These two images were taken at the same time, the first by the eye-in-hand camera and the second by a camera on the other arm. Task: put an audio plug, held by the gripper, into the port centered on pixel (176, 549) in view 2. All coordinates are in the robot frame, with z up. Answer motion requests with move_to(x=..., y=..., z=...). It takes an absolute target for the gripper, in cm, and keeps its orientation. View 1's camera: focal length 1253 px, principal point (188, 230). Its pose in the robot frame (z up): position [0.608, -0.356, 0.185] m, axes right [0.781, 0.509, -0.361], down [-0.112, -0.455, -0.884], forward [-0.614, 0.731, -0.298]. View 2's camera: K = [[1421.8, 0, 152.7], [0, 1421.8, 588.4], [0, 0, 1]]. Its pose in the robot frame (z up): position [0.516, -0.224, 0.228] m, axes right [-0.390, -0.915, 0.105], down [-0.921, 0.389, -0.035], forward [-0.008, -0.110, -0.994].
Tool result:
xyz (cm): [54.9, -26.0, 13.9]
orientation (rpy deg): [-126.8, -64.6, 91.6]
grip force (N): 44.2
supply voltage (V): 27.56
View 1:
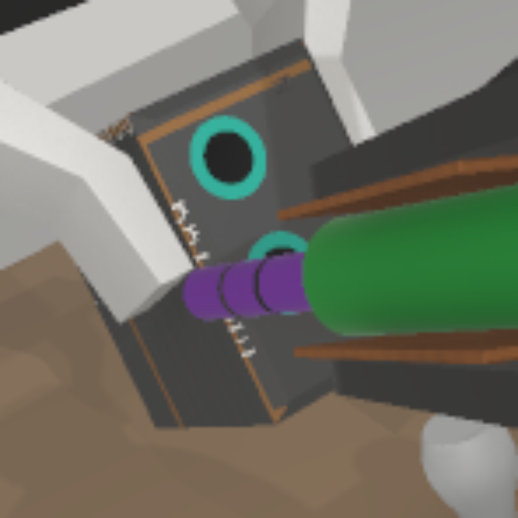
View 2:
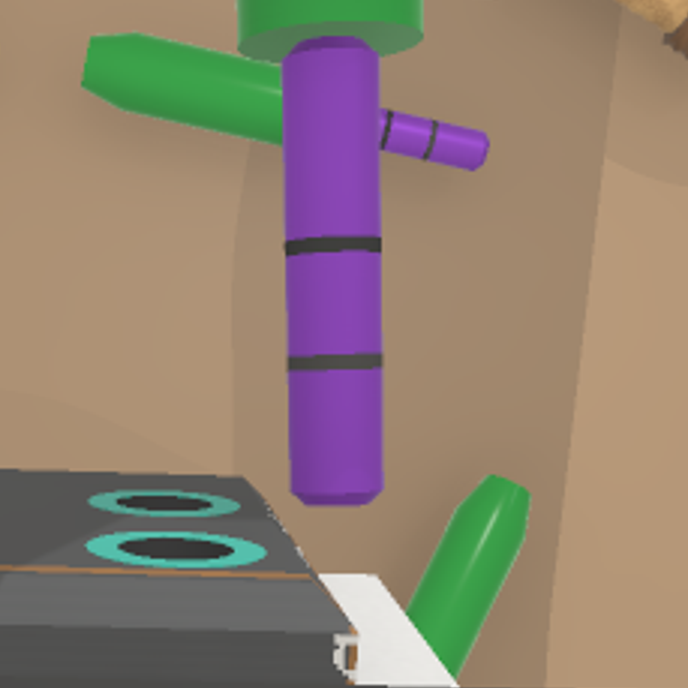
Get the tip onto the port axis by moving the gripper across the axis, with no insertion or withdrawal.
move_to(x=55.1, y=-24.7, z=15.1)
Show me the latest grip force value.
44.2 N
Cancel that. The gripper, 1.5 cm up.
move_to(x=54.9, y=-26.0, z=15.4)
